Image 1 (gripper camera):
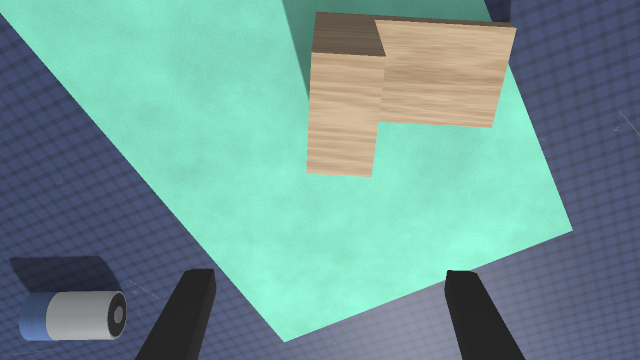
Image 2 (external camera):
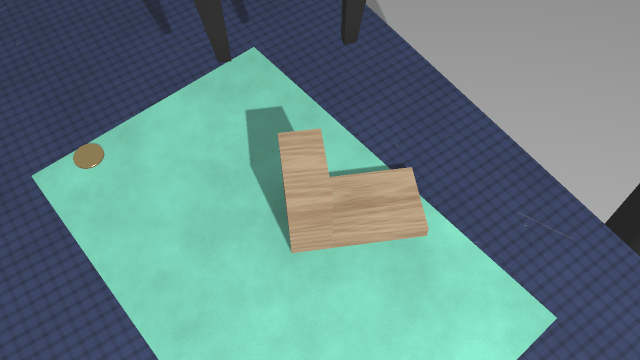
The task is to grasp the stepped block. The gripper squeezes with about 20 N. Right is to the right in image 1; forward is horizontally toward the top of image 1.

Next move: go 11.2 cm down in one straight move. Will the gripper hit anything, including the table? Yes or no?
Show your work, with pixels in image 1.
Path of the gripper's tip: [329, 279] to [330, 106]
Height above the table: 17.4 cm to 6.3 cm
Nothing is in the way.
Answer: No
